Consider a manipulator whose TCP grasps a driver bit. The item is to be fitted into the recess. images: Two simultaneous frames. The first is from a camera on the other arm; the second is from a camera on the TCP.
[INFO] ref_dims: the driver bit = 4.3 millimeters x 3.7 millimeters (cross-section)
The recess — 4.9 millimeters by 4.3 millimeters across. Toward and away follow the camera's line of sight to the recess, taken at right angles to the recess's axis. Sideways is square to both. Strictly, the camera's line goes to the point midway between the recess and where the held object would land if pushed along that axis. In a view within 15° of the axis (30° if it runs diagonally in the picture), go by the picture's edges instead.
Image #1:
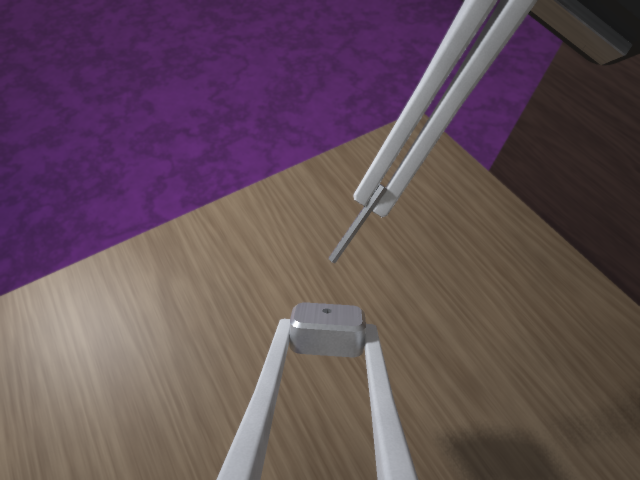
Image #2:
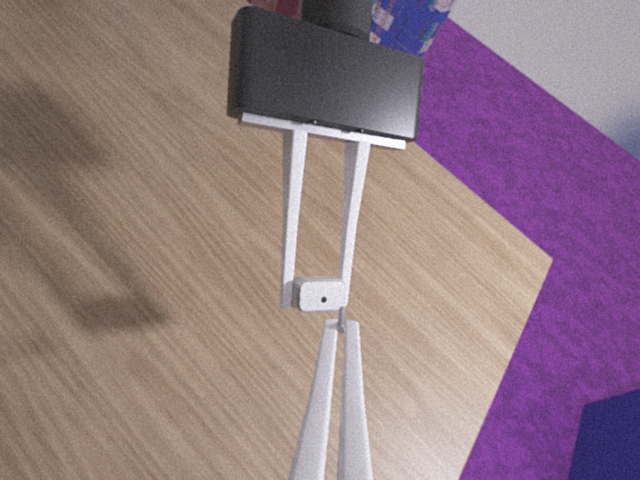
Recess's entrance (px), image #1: (327, 310)
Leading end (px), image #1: (331, 260)
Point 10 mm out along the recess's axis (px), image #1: (328, 292)
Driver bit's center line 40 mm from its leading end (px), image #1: (381, 189)
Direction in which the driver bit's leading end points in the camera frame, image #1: [-0.54, 0.79, 0.29]
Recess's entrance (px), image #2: (323, 299)
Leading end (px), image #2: (342, 309)
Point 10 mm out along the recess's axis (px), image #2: (330, 302)
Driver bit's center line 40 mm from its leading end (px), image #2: (340, 328)
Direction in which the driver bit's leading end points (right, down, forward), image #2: [0.07, -0.06, 1.00]
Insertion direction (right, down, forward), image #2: [-0.44, -0.04, 0.90]
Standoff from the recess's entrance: 26.4 mm
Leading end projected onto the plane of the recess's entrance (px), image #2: (322, 300)
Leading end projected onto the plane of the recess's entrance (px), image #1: (329, 310)

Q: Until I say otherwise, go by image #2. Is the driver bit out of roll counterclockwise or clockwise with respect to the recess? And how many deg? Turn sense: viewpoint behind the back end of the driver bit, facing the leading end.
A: Hard to tell from this view: somewhere between 25.0 deg clockwise and 10.0 deg counterclockwise. I'd look again from closer, or from another side.

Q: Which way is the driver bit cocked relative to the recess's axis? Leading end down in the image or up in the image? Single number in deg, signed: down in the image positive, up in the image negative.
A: -13.0

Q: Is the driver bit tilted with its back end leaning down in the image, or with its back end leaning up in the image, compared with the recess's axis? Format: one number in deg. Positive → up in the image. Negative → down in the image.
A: -13.0

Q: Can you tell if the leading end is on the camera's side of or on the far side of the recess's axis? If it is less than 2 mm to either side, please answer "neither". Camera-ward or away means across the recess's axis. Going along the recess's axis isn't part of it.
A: neither

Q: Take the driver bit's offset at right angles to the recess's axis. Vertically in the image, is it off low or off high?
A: Low

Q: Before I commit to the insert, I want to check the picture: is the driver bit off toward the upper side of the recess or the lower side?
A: It's off toward the lower side in the picture.

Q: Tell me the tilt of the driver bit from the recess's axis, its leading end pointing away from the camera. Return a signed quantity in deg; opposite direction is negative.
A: 27.5

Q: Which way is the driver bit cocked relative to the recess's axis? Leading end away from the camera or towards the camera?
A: Away

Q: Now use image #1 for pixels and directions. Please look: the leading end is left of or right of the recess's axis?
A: Right
